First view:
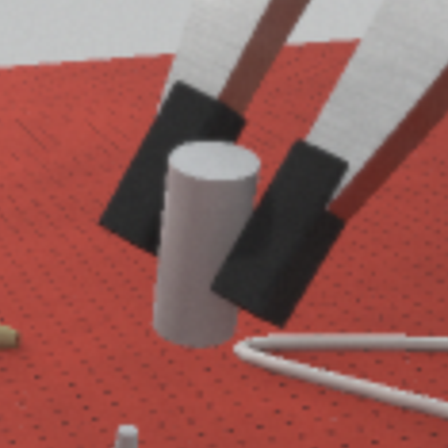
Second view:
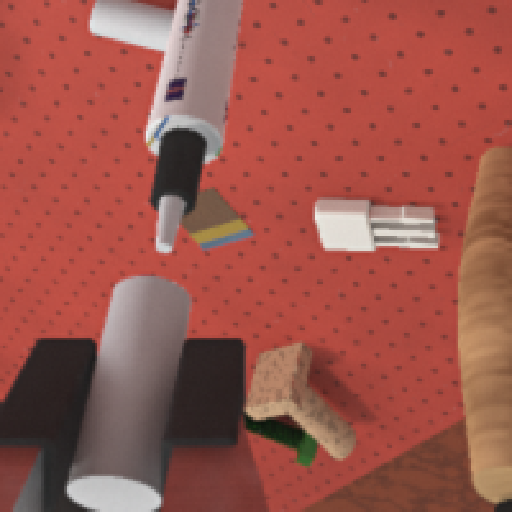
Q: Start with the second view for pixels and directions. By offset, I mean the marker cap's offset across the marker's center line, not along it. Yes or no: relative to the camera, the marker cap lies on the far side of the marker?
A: No
